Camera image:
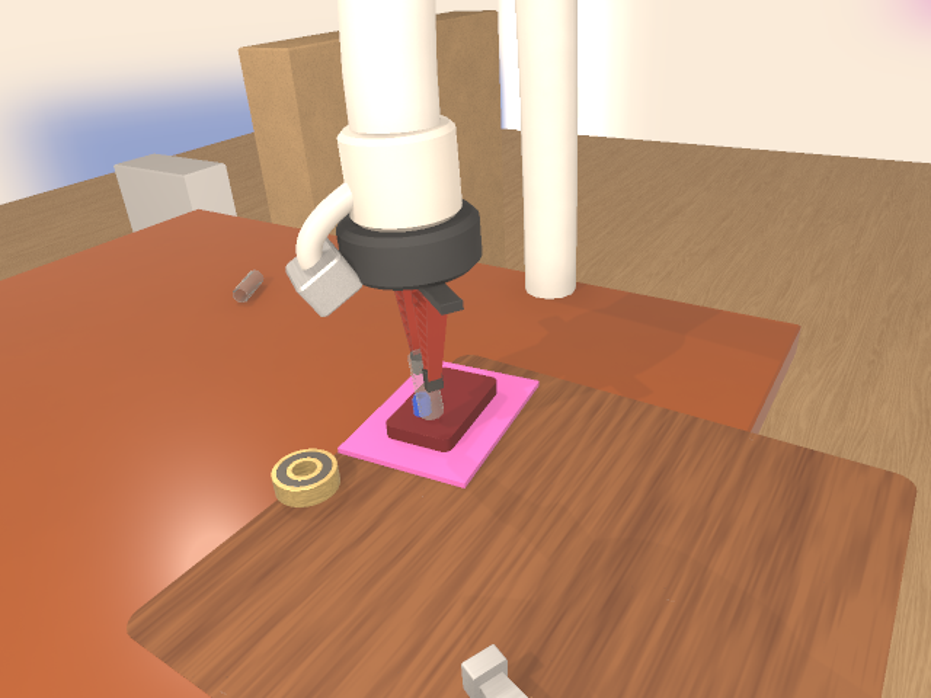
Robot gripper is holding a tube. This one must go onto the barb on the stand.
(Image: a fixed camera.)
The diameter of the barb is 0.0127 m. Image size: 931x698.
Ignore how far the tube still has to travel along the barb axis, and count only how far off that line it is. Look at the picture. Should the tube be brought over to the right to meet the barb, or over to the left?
left

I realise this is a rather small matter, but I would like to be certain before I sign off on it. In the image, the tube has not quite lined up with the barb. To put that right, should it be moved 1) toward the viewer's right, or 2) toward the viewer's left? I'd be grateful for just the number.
2

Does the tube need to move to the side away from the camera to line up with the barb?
Yes

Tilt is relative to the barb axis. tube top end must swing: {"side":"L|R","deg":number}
{"side":"R","deg":5}

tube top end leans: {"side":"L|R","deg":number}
{"side":"L","deg":5}
